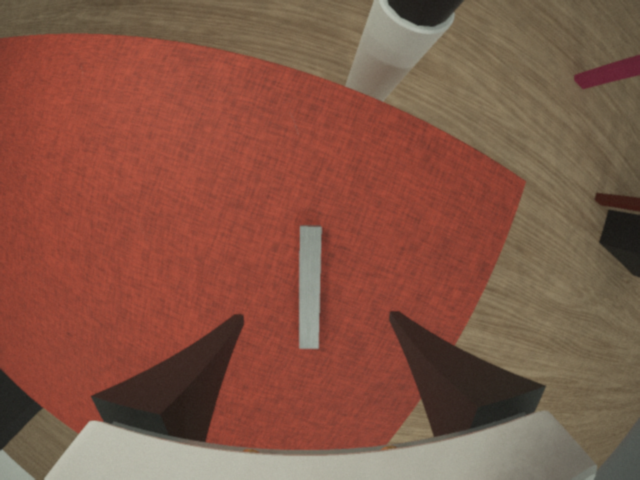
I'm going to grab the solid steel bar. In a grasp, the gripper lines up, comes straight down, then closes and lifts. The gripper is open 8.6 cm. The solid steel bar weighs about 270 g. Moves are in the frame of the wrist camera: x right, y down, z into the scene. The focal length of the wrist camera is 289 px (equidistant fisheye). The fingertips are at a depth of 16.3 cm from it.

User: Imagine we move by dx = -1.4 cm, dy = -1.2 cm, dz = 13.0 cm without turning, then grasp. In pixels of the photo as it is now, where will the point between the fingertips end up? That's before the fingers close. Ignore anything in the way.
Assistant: (304, 272)

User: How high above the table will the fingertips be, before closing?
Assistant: 0.5 cm

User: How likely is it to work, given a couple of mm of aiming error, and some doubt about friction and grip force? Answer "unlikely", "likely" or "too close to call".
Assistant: likely

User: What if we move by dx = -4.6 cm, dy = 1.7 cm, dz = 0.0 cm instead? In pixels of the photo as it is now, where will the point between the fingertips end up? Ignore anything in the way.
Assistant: (240, 342)

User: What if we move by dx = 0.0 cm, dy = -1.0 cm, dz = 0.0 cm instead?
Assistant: (316, 302)

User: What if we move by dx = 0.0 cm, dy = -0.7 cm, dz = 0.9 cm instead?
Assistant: (316, 303)

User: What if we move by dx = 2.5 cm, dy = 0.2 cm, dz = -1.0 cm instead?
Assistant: (361, 326)
